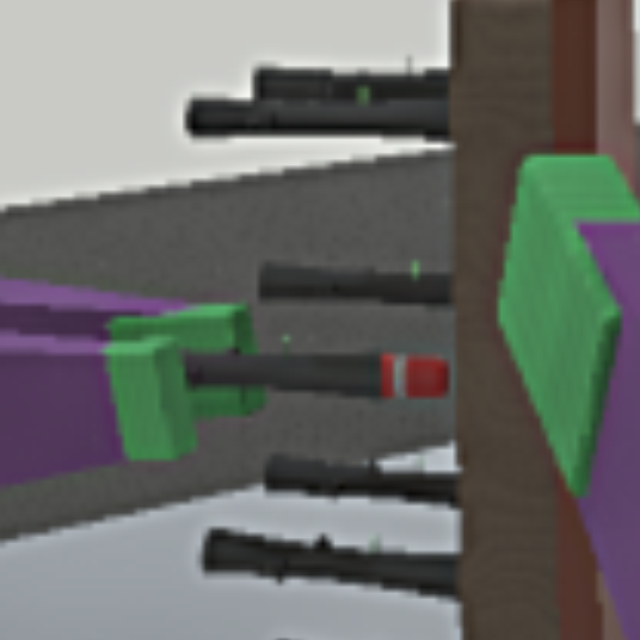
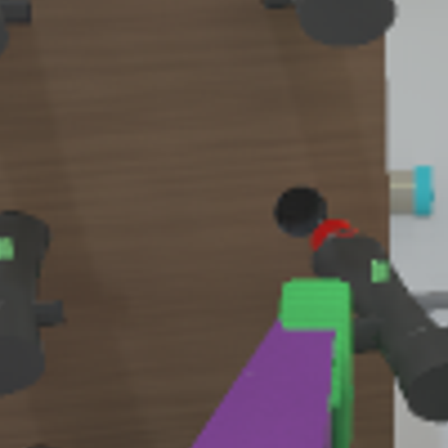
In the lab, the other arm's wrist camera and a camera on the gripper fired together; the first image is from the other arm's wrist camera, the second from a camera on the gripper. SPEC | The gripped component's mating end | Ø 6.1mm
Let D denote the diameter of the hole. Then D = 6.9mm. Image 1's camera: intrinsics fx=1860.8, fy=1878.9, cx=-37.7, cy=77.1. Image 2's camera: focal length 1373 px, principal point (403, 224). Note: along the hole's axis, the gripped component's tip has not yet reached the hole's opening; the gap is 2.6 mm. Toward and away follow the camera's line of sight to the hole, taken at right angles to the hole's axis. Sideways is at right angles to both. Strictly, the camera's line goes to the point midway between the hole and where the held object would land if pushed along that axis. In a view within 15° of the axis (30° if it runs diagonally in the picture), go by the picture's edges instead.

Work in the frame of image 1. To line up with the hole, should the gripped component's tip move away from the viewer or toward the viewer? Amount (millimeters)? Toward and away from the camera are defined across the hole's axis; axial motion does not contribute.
Away, 2.6 mm

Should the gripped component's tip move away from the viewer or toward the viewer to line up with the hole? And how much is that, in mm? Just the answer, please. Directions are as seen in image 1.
Away, 2.6 mm

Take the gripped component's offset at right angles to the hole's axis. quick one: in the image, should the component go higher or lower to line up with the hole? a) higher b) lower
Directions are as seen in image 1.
a

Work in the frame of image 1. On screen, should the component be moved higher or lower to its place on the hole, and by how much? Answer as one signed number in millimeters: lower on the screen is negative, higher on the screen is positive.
+3.9 mm

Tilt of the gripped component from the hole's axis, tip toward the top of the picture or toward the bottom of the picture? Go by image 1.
Up

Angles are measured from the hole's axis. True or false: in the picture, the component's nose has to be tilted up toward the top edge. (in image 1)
False

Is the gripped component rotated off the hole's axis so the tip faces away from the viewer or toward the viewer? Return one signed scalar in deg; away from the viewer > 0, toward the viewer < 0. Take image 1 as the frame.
+4.5
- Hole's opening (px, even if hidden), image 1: (468, 353)
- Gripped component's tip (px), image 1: (447, 378)
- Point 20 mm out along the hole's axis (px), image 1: (335, 345)
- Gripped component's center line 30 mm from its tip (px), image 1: (246, 370)
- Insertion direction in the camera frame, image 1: [0.91, 0.00, -0.41]
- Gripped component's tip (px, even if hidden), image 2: (330, 236)
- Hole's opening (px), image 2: (300, 211)
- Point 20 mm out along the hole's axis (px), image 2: (325, 261)
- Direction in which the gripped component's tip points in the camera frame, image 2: [-0.30, -0.31, 0.90]
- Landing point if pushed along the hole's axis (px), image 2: (326, 230)
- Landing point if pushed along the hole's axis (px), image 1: (465, 379)

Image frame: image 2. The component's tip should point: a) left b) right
b

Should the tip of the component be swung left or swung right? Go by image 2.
It should be swung right.

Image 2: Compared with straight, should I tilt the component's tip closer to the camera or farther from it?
Farther from the camera.

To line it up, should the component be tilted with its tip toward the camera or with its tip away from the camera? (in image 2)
Tilt it 2.1° with its tip away from the camera.
